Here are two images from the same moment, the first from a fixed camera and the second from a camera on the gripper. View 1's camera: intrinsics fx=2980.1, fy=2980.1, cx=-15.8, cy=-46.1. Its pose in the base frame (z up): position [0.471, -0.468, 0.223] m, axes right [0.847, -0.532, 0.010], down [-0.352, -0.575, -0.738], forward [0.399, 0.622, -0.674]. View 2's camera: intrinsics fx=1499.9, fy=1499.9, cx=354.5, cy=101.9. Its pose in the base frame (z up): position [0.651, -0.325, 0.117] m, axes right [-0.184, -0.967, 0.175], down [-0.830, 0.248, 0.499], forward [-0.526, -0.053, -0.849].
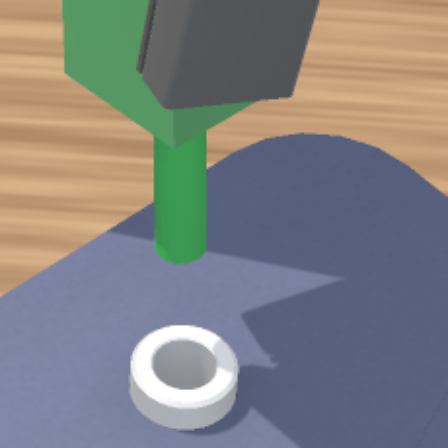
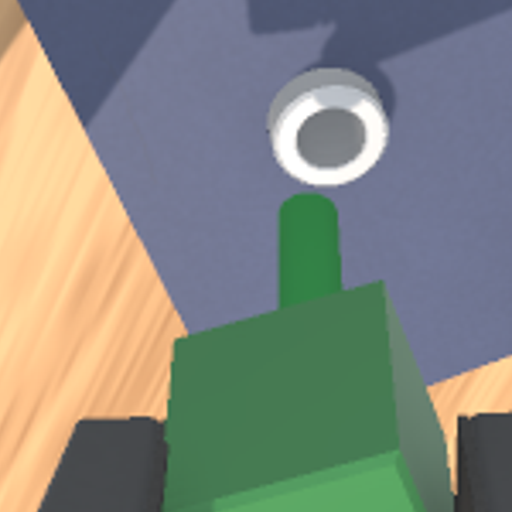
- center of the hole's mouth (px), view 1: (184, 363)
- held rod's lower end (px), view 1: (180, 250)
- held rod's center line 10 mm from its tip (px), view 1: (180, 165)
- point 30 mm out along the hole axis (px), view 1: (204, 135)
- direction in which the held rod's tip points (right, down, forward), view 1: [0.04, 0.81, 0.58]
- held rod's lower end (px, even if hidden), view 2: (307, 213)
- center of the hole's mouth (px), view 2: (331, 139)
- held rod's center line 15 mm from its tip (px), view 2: (311, 339)
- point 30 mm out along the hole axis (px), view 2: (404, 372)
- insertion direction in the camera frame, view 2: [-0.17, -0.50, 0.85]
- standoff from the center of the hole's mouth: 0.011 m
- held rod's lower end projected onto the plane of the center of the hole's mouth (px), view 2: (287, 137)
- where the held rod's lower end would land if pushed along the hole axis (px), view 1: (174, 332)
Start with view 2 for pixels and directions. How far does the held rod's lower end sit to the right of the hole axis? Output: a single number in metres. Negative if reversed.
-0.003
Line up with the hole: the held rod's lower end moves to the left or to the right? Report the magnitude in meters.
0.003 m right
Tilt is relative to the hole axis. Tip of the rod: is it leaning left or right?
Right.
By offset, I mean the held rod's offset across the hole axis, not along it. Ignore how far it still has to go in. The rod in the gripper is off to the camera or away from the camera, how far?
To the camera, 1 mm.
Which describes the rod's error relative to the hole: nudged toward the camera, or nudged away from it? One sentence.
It's nudged toward the camera.
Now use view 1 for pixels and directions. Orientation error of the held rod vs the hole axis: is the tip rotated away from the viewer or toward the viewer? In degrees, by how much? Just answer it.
6° toward
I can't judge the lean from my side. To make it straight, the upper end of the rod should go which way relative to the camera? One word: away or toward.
toward
